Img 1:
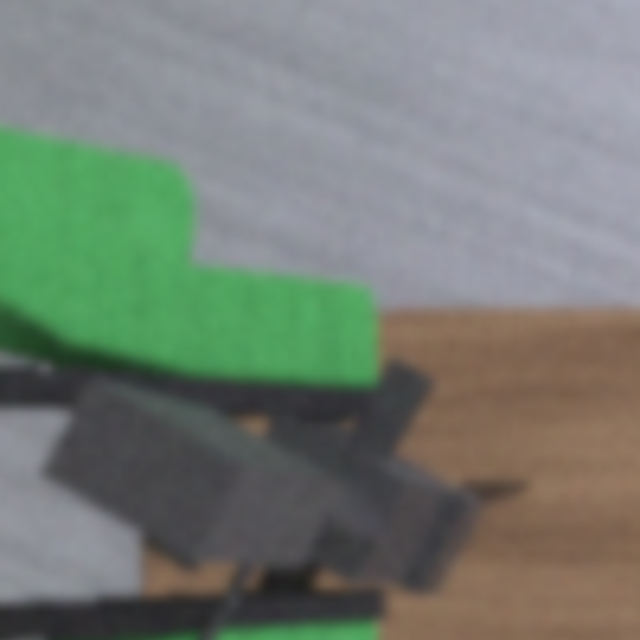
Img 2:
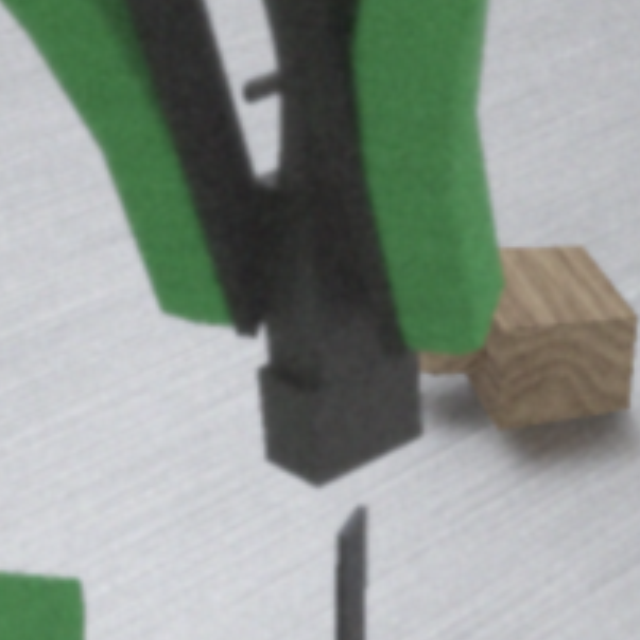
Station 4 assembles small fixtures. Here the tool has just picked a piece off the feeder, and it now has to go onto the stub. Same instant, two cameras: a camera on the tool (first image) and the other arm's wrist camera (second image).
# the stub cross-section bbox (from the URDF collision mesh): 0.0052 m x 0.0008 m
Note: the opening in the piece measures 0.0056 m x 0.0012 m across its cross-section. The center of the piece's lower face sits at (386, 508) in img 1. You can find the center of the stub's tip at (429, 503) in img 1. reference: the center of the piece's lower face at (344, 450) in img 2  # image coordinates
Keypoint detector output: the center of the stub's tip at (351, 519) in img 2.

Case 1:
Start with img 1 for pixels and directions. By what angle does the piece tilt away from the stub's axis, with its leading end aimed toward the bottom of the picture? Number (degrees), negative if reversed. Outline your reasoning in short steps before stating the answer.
Leading end at (386, 508)
50 mm back along its center line: (190, 477)
If it were straight, that would be at (253, 541)
The difference has a component of 63.2 px toward the top of the picture
At about 23.23 px/mm, that's 63.2 / 23.23 = 2.7 mm
Its tail end leans asin(2.7 / 50) = 3° that way, so its leading end points toward the bottom of the picture
Final answer: 3

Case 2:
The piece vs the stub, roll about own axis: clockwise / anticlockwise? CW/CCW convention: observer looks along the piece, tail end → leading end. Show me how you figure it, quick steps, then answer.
Across its leading end, its midline runs from (360, 554) to (411, 461)
Matched to the stub, that would run from (385, 561) to (386, 455)
So it's rolled about 29° clockwise
Final answer: clockwise

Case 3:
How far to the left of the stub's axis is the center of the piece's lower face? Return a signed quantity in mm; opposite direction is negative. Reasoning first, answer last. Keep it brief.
Leading end at (386, 508), stub at (429, 503)
Gap along the axis ≈ 7.1 mm
Pushed straight on, it lands at (398, 505)
Its miss has a component of 30.8 px to the left
Scale that way ≈ 15.71 px/mm
Offset = 30.8 / 15.71 = 2.0 mm
Final answer: 2.0

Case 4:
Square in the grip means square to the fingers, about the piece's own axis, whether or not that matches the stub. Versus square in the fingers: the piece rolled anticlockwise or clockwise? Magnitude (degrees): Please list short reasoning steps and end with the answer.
Across its leading end, its midline runs from (360, 554) to (411, 461)
Square in the fingers, that would run from (386, 561) to (386, 455)
So it's rolled about 29° clockwise
Final answer: clockwise, 29°

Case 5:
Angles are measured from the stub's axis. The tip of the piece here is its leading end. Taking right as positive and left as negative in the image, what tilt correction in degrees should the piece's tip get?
-3°
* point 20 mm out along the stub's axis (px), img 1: (394, 513)
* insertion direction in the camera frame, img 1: [0.07, -0.03, 1.00]
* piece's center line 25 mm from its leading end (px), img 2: (320, 134)
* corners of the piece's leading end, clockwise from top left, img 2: (263, 463), (369, 411), (426, 438), (317, 492)
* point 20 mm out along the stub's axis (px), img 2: (353, 281)
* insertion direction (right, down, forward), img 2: [0.04, 0.83, 0.56]
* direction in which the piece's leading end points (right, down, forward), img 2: [0.11, 0.81, 0.58]
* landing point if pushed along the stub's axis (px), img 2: (344, 531)
